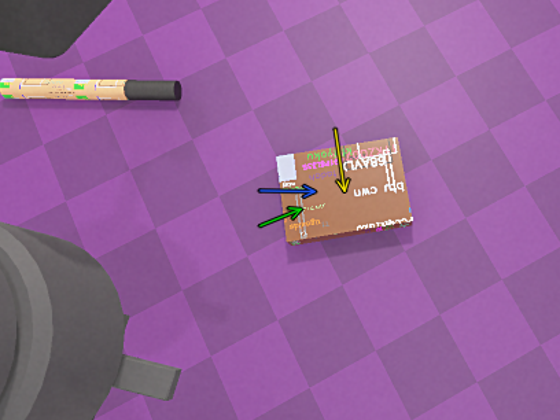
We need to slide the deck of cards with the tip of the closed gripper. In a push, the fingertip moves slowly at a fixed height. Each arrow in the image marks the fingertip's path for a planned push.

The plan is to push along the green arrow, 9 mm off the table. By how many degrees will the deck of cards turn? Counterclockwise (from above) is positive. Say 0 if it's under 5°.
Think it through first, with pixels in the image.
The push goes from (259, 225) to (300, 209).
In the image, it goes mostly right.
The center of mass is at (344, 191).
The push's line passes through the center of mass.
Pushing right, through the center of mass, slides it with almost no turn.
Answer: 0
